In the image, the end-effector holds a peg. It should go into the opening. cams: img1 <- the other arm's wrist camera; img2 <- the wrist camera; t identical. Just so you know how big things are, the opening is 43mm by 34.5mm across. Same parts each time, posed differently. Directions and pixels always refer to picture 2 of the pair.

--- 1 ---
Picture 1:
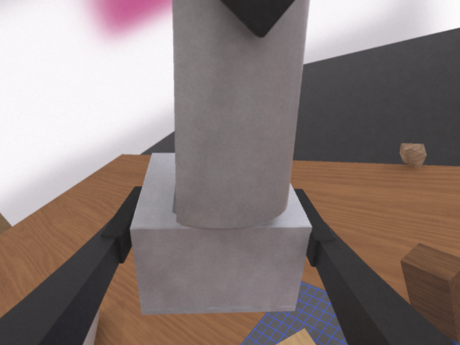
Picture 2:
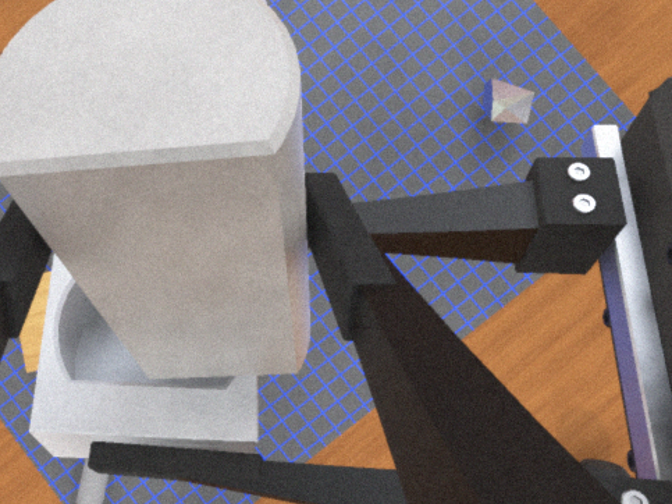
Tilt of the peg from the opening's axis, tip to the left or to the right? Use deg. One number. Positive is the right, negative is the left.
10
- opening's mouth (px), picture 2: [150, 325]
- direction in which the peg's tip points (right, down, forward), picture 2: [0.16, 0.48, 0.86]
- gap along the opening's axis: 3.2 mm

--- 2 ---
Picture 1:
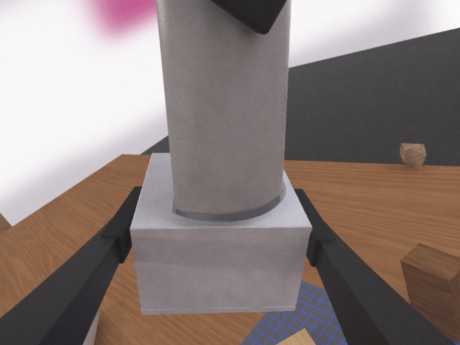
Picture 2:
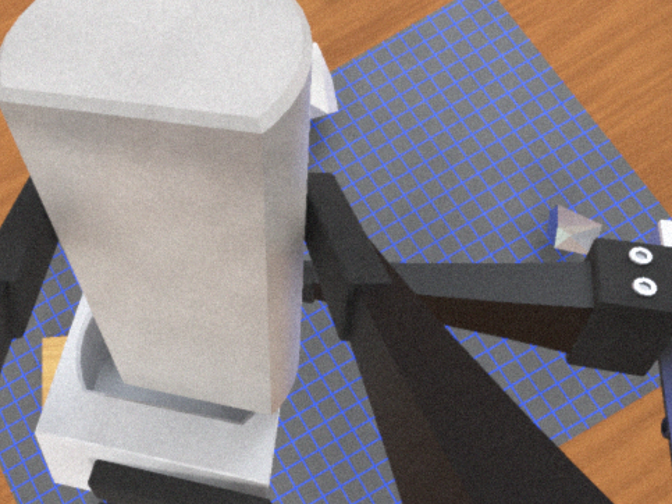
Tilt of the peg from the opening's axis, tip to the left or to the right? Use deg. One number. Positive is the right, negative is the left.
7
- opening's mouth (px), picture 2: [175, 349]
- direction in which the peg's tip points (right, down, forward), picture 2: [0.10, 0.59, 0.80]
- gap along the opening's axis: 2.5 mm

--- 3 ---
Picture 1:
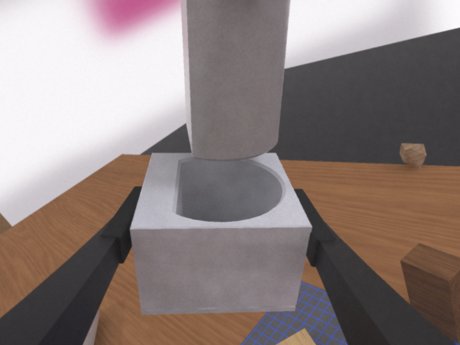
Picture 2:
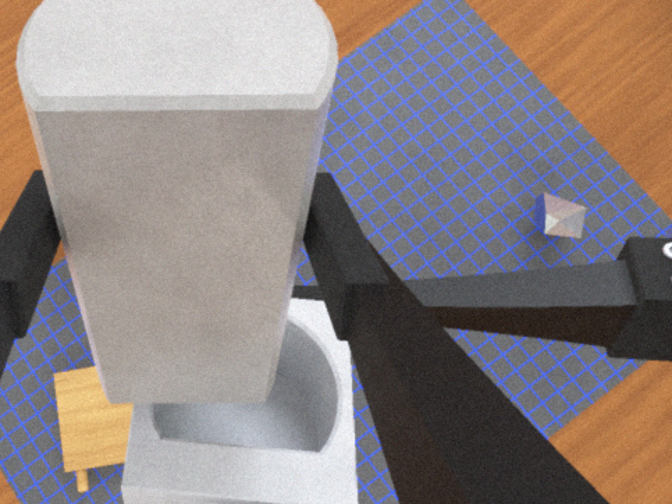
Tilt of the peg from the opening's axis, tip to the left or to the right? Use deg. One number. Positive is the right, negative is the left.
1
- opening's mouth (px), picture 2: [244, 386]
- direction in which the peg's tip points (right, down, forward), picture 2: [0.01, 0.61, 0.79]
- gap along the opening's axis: 9.7 mm

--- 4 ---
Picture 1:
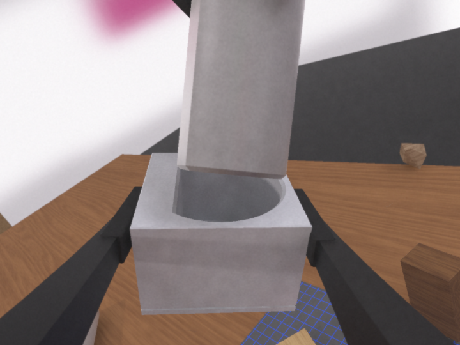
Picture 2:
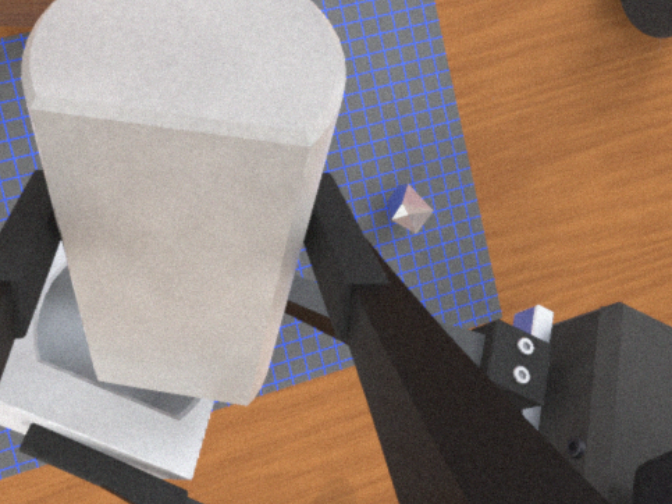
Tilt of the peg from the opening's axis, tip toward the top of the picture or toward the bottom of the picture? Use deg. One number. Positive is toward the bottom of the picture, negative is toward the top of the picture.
22
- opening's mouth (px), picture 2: [131, 333]
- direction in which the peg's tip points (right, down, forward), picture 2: [-0.01, 0.57, 0.82]
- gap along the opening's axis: 8.6 mm

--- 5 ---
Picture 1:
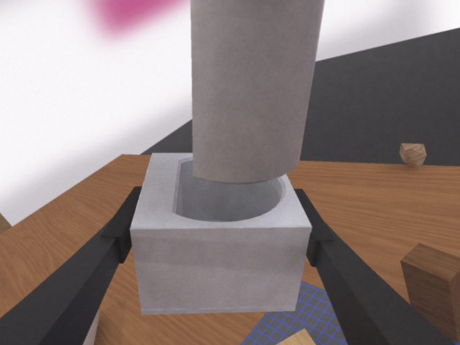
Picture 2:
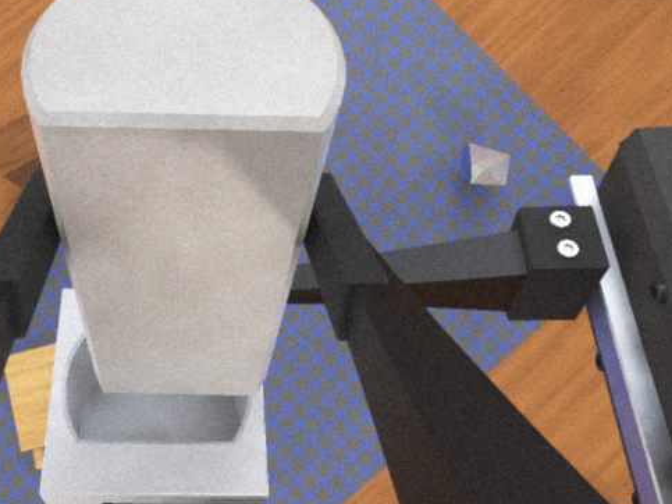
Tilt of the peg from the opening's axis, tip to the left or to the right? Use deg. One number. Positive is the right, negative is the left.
0
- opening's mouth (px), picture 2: [157, 383]
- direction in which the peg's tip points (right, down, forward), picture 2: [-0.01, 0.57, 0.82]
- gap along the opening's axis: 12.7 mm

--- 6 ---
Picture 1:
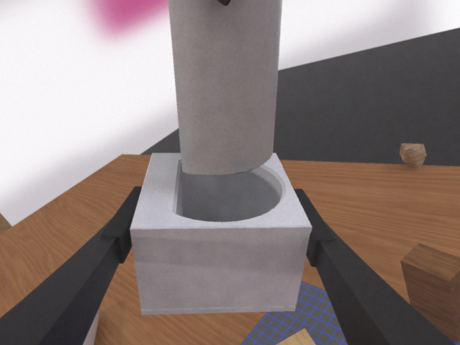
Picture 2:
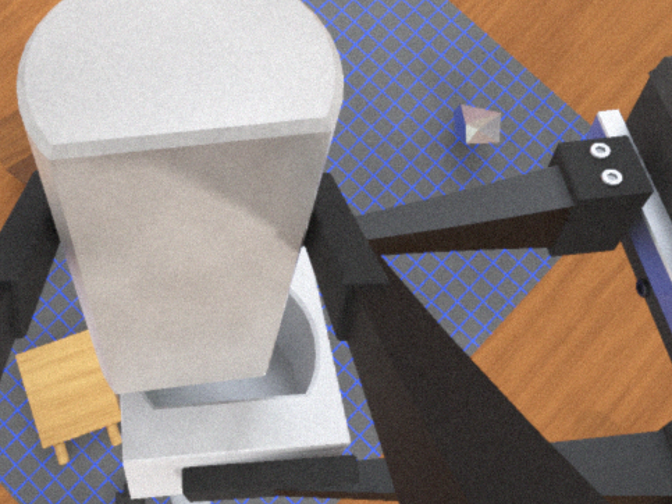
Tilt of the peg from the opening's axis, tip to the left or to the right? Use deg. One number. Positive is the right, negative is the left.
1
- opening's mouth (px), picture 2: [224, 344]
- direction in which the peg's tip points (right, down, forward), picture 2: [0.00, 0.53, 0.85]
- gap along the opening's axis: 6.7 mm
